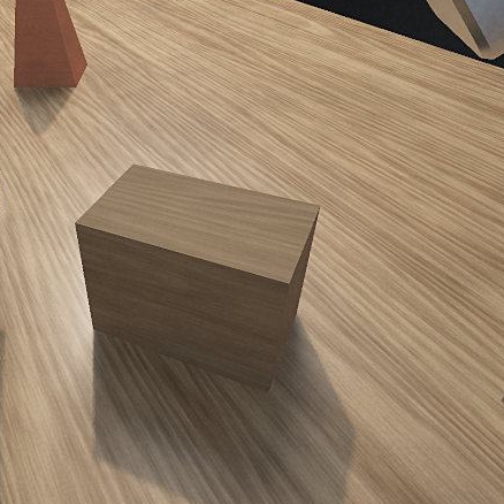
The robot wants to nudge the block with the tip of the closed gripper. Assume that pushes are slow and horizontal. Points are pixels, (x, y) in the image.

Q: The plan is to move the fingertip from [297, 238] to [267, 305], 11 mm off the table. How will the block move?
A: It slides, and turns clockwise by about 30° (seen from above).
